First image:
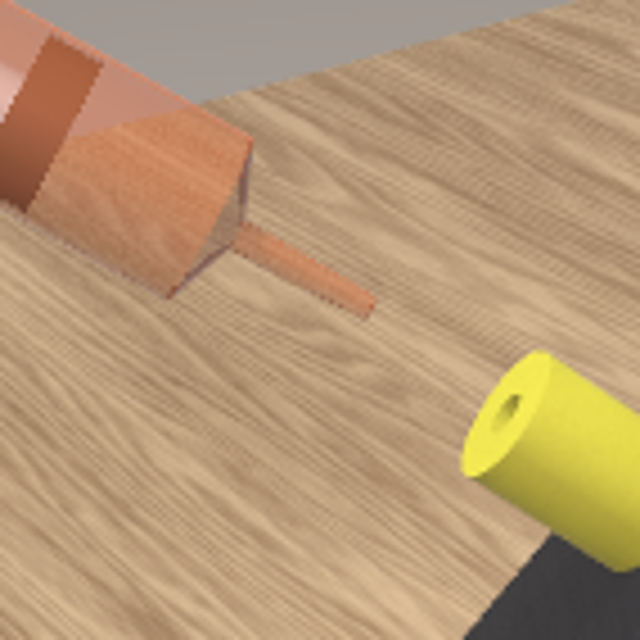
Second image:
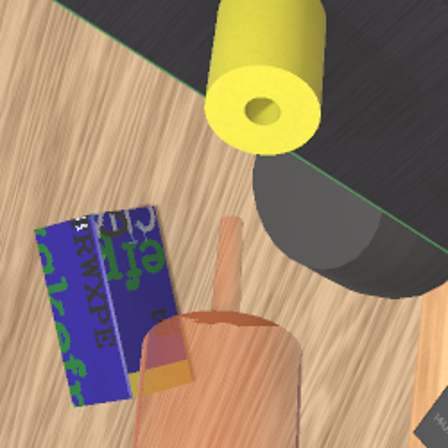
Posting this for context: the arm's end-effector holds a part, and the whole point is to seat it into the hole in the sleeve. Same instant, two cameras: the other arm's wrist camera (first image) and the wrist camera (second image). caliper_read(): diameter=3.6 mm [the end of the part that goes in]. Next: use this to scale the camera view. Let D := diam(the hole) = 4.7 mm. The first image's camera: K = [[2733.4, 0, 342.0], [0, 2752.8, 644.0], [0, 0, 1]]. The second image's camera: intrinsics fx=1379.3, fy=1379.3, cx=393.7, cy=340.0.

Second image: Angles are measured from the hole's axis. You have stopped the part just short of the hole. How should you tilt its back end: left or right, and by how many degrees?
Left, 2°
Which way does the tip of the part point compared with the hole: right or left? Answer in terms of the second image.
Left
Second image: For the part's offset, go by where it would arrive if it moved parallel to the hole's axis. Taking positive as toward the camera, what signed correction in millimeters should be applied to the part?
+3.8 mm
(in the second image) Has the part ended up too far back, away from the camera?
Yes
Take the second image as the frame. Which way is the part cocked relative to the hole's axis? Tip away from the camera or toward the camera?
Toward
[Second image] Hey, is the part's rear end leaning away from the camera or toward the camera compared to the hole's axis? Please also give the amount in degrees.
Away, 9°
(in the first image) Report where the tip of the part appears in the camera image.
(370, 308)
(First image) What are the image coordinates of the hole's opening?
(505, 413)
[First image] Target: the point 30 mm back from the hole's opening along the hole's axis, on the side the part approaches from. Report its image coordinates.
(268, 256)
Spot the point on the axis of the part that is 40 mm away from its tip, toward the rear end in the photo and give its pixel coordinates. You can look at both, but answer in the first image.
(23, 116)
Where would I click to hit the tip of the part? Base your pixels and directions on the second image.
(231, 222)
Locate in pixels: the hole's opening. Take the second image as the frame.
(262, 111)
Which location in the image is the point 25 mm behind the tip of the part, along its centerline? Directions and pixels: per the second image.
(219, 400)
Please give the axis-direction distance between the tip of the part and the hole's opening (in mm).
17.0 mm
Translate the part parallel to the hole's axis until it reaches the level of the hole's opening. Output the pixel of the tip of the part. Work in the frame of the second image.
(242, 131)
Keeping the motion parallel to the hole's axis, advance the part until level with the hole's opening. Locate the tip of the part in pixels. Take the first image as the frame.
(501, 395)
